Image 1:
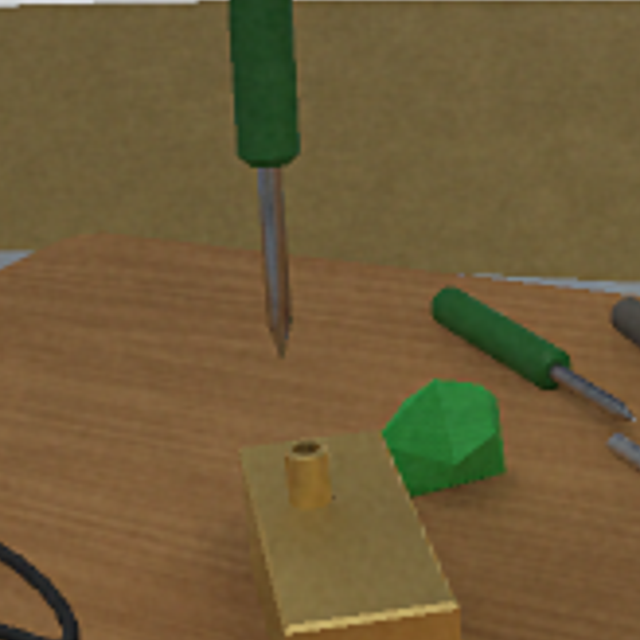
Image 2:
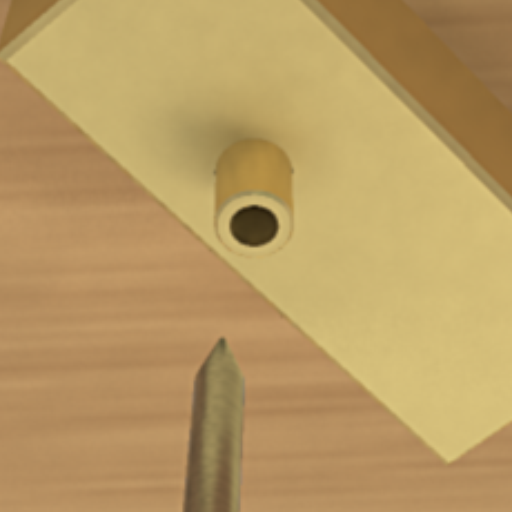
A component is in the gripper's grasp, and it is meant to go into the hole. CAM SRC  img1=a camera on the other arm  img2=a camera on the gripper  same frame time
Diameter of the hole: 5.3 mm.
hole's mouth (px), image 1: (306, 448)
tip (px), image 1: (281, 358)
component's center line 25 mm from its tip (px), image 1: (273, 228)
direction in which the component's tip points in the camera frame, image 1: [0.04, 0.96, 0.28]
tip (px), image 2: (222, 340)
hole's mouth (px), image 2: (254, 226)
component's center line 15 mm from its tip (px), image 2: (216, 435)
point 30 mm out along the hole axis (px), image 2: (255, 412)
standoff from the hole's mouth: 18.4 mm
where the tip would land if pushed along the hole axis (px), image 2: (224, 233)
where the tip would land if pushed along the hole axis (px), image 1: (290, 447)
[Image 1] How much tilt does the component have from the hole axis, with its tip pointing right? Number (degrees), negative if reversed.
-1.4
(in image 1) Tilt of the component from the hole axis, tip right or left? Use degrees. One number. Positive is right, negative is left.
-1.4
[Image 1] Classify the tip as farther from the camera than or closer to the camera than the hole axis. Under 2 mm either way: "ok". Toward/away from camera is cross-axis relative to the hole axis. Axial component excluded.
ok
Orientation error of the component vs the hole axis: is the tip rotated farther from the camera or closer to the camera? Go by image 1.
closer
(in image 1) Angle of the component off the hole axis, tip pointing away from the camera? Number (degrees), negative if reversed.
-4.0
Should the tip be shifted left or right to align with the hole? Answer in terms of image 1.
right
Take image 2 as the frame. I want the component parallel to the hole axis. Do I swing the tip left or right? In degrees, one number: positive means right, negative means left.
-1.4
